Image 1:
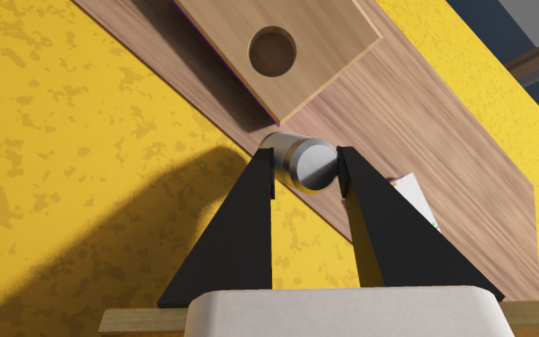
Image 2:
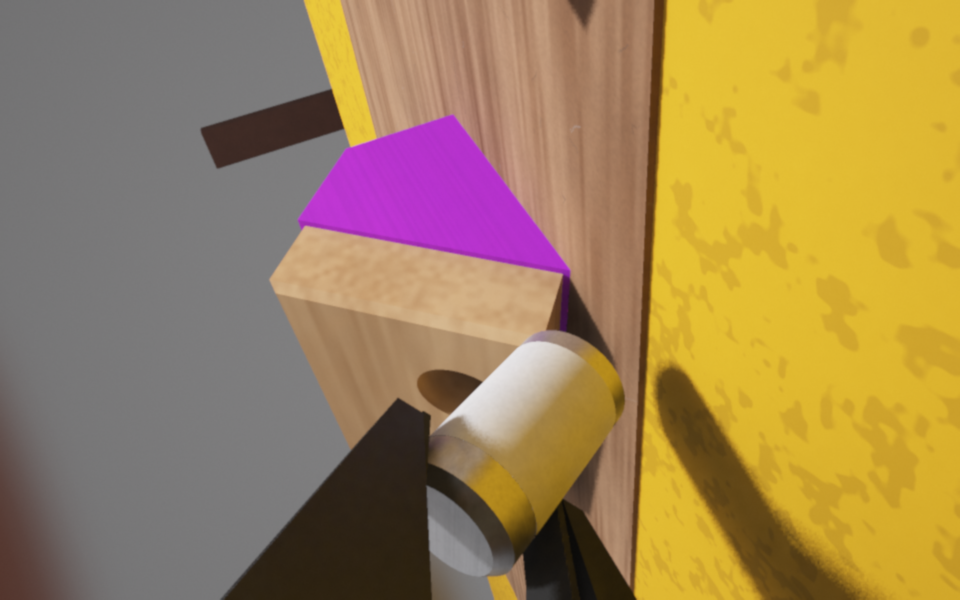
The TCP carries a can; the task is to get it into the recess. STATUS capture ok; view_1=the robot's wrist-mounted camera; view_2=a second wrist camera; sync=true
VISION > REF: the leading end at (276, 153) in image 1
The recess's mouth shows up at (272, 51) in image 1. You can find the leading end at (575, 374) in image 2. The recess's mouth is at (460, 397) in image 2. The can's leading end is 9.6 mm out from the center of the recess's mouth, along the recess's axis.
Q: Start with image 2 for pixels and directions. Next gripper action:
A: Tilt the can's tail end 20° right and 10° away from the camera, pivoting on its leading end. Move the can 20.2 mm left and 40.0 mm away from the camera. Then slide it straight in.
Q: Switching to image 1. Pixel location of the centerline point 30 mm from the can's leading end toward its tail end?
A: (308, 164)
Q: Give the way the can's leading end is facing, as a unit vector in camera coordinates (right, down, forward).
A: [-0.38, -0.17, 0.91]
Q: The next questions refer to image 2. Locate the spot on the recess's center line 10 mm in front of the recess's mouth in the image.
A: (447, 434)
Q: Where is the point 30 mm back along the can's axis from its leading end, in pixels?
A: (474, 493)
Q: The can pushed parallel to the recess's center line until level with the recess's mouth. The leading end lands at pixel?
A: (586, 331)
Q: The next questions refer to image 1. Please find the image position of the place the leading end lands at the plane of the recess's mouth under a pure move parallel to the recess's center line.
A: (276, 150)
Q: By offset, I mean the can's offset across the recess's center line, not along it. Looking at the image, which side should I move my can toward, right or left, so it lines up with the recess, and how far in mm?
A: Left, 2.1 mm
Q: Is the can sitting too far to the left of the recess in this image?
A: No
